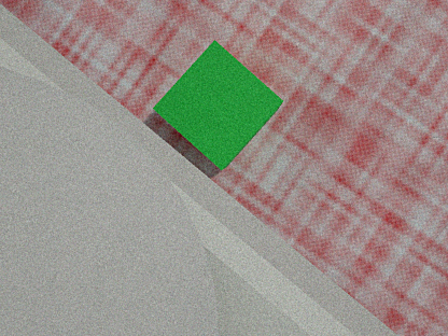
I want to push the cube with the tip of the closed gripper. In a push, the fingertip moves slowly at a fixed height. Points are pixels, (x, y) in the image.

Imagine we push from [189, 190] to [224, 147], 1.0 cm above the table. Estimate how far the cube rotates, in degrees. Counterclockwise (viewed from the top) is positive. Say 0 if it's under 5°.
15

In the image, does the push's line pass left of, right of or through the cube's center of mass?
Right of it

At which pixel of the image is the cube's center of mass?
[221, 109]
